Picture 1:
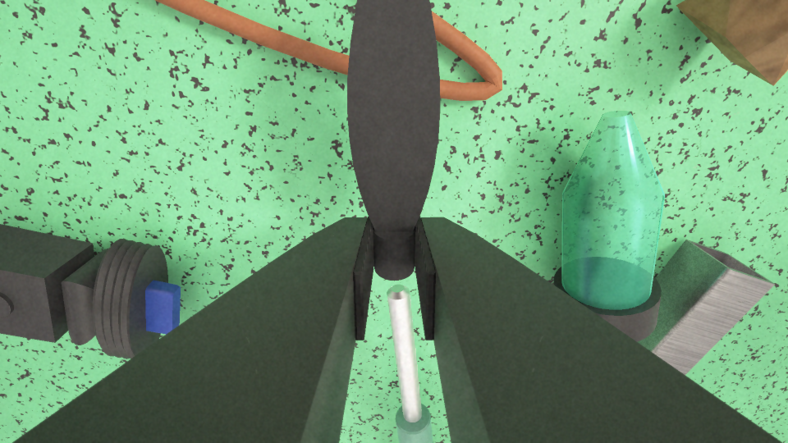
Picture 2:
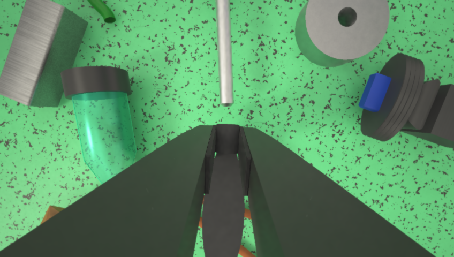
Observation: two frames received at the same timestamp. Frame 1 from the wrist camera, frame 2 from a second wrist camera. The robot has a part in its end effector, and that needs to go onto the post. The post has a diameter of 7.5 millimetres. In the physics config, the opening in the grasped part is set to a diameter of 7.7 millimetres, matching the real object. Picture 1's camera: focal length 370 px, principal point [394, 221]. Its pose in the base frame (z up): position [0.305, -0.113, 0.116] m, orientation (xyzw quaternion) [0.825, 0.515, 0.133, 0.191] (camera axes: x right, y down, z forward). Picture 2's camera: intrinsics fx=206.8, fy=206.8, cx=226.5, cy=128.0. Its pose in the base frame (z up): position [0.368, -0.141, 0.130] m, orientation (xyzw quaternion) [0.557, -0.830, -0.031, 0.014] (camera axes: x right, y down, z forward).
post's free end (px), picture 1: [397, 288]
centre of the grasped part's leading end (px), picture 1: [394, 268]
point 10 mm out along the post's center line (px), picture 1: [394, 262]
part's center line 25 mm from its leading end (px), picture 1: [394, 196]
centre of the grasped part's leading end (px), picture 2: [228, 124]
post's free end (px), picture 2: [227, 106]
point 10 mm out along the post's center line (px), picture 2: [227, 125]
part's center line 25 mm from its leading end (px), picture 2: [225, 172]
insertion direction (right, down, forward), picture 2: [-0.04, -1.00, -0.07]
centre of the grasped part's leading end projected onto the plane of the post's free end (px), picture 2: [227, 106]
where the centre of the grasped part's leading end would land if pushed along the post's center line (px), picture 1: [397, 292]

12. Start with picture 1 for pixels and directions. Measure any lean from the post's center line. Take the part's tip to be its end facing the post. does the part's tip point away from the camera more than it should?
yes

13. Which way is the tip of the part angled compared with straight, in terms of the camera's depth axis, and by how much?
Away from the camera, 6°

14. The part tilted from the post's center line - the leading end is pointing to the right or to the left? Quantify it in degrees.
left, 5 degrees

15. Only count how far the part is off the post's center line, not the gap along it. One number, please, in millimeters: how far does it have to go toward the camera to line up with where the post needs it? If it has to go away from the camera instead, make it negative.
-2 mm
